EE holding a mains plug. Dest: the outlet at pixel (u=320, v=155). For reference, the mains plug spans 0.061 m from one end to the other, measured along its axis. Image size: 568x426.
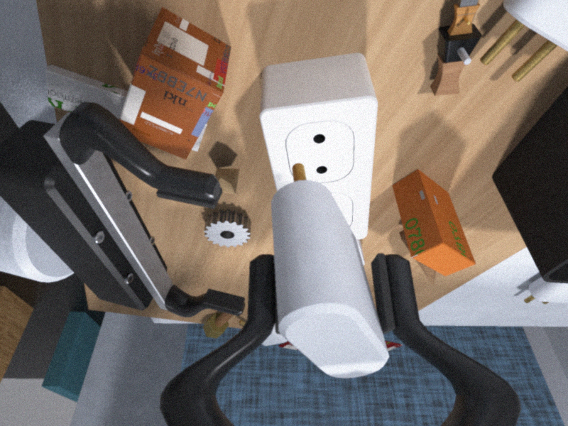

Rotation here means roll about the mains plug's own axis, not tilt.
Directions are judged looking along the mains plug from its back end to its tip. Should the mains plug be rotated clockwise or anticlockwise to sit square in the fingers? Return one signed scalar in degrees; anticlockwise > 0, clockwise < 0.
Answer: -27
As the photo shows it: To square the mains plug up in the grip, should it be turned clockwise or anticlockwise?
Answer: Clockwise
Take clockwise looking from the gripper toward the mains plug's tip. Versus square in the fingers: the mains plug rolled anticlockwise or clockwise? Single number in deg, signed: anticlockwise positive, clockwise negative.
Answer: 27
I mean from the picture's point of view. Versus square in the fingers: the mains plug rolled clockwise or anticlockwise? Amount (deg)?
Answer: Anticlockwise, 27 degrees
